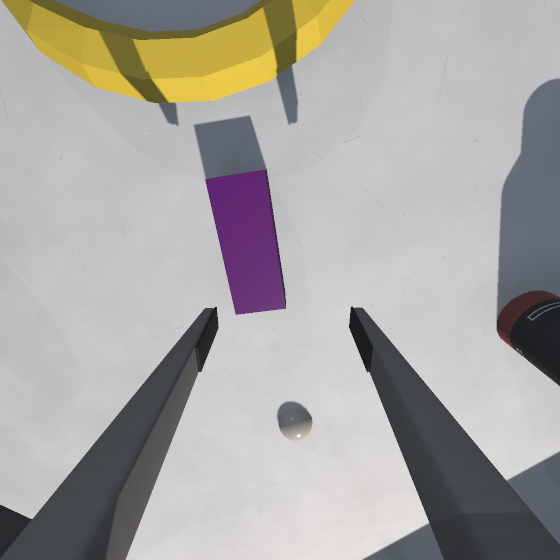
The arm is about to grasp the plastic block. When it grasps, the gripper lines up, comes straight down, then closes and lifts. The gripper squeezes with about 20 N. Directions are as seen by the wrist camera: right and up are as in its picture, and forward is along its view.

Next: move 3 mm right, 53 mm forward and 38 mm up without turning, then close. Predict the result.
A finger hits the plastic block on the way in.

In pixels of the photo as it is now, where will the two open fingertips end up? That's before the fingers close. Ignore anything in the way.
[240, 249] and [335, 249]

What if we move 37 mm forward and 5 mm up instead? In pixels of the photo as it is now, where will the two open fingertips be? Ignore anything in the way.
[230, 301] and [335, 300]

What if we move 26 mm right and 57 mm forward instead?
[274, 306] and [368, 306]
